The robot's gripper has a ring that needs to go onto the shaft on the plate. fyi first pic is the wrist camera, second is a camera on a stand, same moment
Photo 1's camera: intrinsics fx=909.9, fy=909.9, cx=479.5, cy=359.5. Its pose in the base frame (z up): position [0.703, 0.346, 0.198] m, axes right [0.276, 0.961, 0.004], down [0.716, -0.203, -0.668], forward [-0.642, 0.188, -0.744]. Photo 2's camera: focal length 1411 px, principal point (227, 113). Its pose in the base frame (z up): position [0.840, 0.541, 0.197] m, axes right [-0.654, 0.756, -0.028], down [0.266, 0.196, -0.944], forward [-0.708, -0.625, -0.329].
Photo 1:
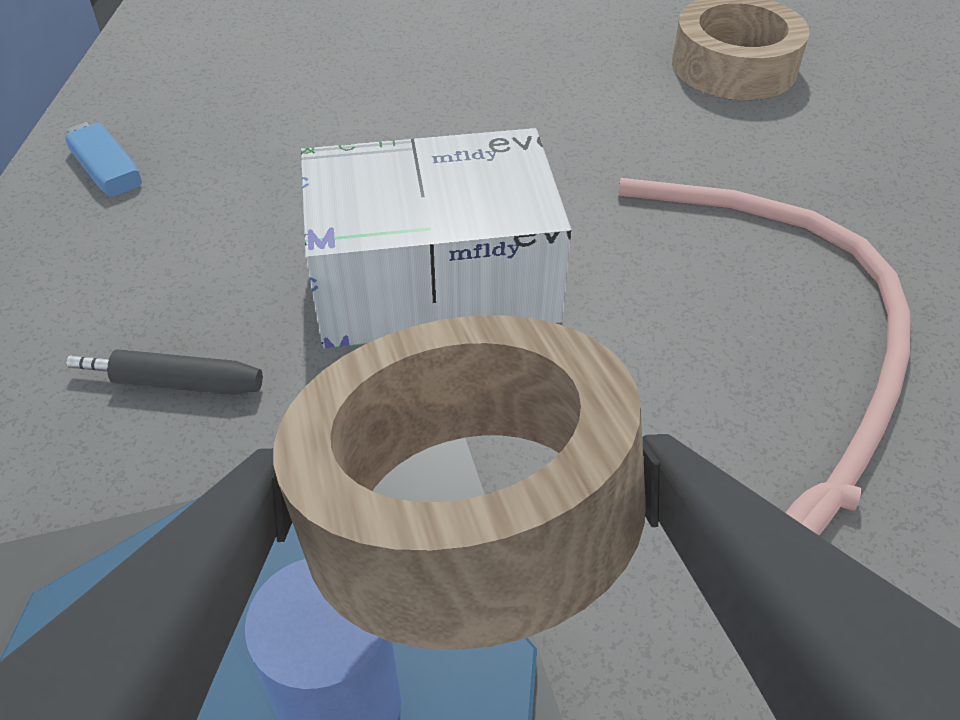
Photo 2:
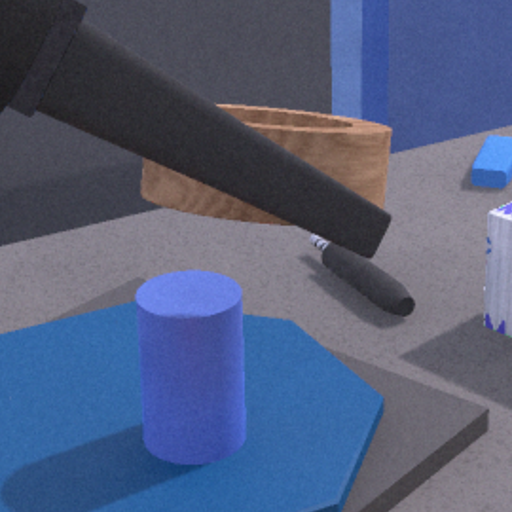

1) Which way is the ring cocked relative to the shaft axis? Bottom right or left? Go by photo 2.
Left
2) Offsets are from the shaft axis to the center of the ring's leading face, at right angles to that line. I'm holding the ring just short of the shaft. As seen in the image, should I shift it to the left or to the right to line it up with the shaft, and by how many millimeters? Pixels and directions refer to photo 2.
To the left, 16.6 mm
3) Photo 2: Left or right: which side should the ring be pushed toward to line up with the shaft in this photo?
left
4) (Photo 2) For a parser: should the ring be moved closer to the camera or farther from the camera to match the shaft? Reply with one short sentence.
It should be moved farther from the camera.
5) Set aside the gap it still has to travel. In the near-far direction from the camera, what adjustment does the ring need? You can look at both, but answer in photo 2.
Move it farther from the camera.
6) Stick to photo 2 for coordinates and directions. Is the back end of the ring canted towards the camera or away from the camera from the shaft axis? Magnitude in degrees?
Away, 14°
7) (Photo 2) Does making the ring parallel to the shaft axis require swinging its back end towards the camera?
Yes
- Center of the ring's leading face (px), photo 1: (473, 510)
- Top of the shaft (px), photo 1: (316, 619)
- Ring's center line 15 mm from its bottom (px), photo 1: (458, 432)
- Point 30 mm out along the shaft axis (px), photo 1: (290, 527)
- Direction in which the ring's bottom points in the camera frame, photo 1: [0.14, 0.82, 0.56]
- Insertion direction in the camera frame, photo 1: [0.00, 0.67, 0.74]
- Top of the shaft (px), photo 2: (188, 293)
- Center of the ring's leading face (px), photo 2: (261, 204)
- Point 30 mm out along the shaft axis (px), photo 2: (183, 172)
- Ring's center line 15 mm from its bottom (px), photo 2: (268, 133)
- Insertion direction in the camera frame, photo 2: [0.03, 0.94, 0.33]
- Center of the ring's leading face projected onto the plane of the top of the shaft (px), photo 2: (264, 336)
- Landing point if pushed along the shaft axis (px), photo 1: (473, 606)
